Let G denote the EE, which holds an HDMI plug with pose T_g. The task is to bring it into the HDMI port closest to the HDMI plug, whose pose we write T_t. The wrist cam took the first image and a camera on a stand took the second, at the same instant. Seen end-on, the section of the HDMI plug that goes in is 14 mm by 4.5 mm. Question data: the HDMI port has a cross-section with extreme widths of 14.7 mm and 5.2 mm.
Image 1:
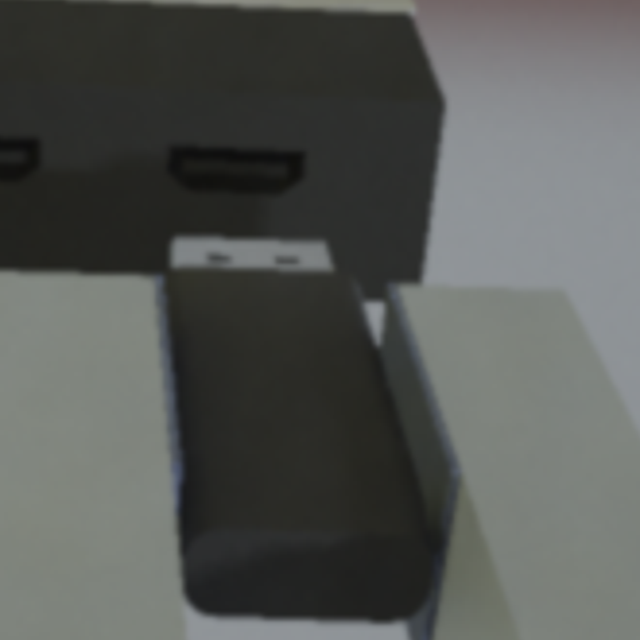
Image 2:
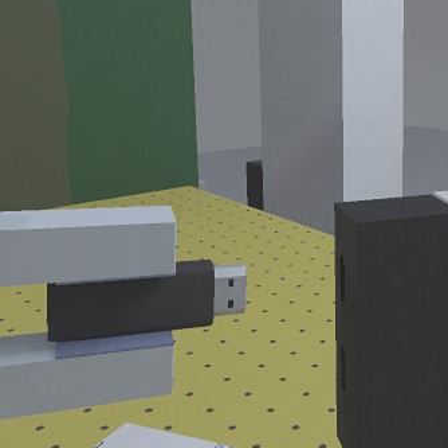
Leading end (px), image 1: (247, 261)
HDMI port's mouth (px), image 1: (235, 170)
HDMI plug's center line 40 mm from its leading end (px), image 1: (292, 502)
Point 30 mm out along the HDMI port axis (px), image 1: (243, 291)
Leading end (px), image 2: (245, 289)
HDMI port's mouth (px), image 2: (342, 279)
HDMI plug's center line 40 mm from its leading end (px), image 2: (88, 303)
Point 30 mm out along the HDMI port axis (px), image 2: (239, 293)
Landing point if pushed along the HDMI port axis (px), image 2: (340, 276)
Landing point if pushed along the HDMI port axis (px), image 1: (238, 151)
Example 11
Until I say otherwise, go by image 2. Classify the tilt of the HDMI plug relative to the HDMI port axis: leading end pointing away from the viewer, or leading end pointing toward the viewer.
Away
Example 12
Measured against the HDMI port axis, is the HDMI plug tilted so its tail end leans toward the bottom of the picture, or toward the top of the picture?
Up
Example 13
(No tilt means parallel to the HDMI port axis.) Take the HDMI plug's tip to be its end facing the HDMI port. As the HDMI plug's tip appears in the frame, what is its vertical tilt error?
Tip tilted down
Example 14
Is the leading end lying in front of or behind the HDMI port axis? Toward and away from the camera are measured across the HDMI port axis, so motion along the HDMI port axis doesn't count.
Behind
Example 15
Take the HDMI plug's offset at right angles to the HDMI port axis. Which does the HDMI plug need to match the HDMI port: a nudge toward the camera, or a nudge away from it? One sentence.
It needs a nudge toward the camera.
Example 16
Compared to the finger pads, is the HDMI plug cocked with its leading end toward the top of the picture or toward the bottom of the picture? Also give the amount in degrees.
0°
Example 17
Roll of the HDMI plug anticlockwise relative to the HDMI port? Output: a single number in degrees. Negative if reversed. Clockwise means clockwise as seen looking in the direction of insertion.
0
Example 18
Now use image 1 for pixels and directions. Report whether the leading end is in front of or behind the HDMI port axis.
In front
